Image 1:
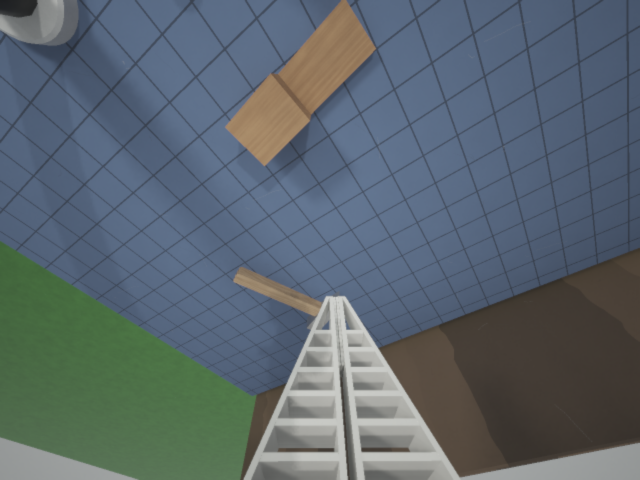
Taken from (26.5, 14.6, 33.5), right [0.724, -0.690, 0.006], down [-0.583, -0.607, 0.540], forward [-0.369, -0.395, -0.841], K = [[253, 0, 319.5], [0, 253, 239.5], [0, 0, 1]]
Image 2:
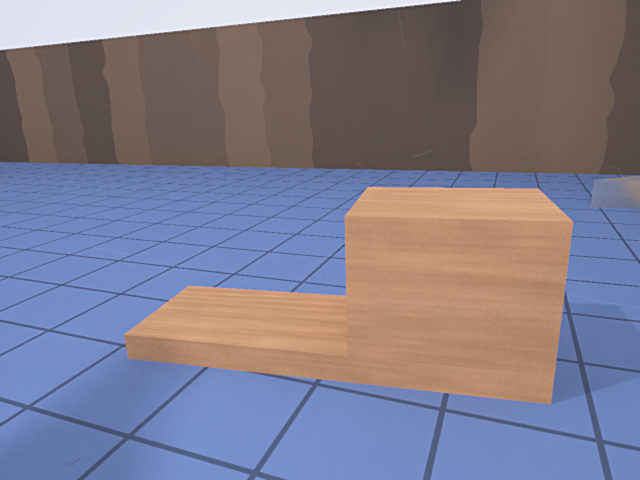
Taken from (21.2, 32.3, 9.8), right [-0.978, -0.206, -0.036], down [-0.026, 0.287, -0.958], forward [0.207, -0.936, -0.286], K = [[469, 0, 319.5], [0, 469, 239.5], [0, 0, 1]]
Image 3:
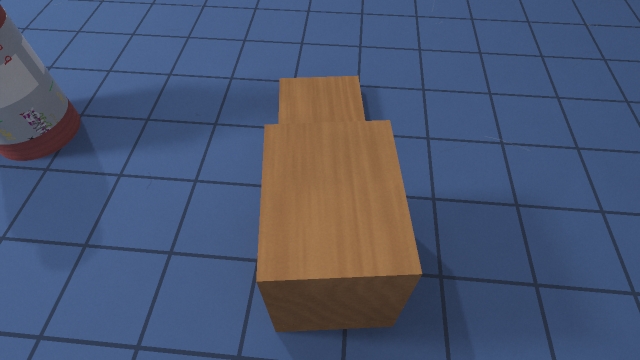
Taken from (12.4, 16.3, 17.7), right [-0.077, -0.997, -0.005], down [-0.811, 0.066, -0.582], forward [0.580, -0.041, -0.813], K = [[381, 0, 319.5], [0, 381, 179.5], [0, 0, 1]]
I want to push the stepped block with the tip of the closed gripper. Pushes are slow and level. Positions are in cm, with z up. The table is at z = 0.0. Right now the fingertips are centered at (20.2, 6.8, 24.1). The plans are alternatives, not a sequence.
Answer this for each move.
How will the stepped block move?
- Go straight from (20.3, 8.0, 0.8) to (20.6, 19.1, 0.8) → It slides, and turns clockwise by about 45° (seen from above).
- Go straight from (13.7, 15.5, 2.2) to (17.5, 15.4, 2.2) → It slides along with almost no turn.
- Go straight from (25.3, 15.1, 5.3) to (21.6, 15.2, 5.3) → It slides along with almost no turn.
